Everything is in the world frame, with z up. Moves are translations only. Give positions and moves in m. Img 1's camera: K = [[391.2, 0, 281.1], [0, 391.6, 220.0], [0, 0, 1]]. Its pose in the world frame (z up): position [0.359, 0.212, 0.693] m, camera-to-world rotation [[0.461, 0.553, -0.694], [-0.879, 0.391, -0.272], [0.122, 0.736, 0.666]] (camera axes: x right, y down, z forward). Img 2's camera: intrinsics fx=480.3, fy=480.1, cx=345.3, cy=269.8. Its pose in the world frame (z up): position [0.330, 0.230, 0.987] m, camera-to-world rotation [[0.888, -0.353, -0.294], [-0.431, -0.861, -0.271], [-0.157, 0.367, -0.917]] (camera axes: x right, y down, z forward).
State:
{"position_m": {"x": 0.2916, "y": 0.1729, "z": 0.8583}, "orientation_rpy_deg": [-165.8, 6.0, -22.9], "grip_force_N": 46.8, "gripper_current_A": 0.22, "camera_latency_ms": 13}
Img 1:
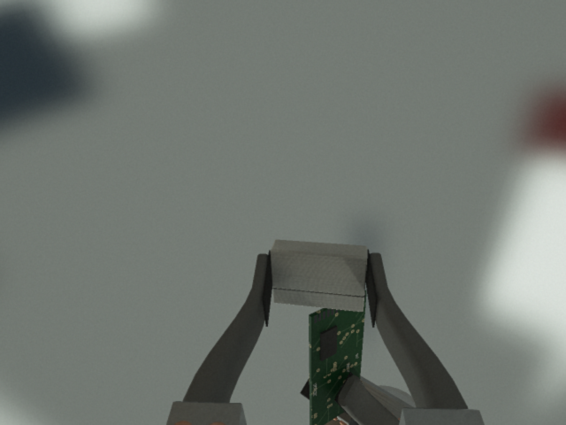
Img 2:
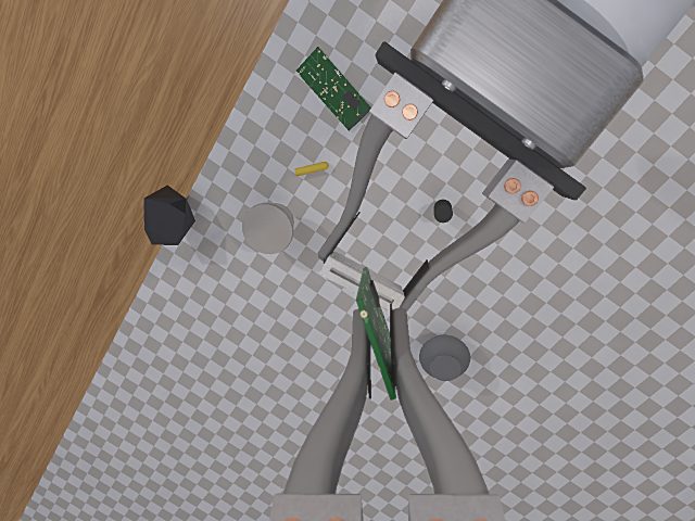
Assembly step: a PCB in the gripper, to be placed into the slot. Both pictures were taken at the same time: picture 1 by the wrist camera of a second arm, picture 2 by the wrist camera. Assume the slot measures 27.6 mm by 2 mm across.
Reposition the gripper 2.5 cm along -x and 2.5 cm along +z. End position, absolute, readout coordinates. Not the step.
{"x": 0.2666, "y": 0.1729, "z": 0.8833}

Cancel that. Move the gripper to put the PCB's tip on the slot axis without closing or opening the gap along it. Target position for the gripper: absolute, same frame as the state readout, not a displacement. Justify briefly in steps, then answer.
Now at {"x": 0.2916, "y": 0.1729, "z": 0.8583}
Move by {"x": -0.0031, "y": 0.0072, "z": -0.0008}
x: 0.2916 - 0.0031 = 0.2885
y: 0.1729 + 0.0072 = 0.1801
z: 0.8583 - 0.0008 = 0.8575
Answer: {"x": 0.2885, "y": 0.1801, "z": 0.8575}
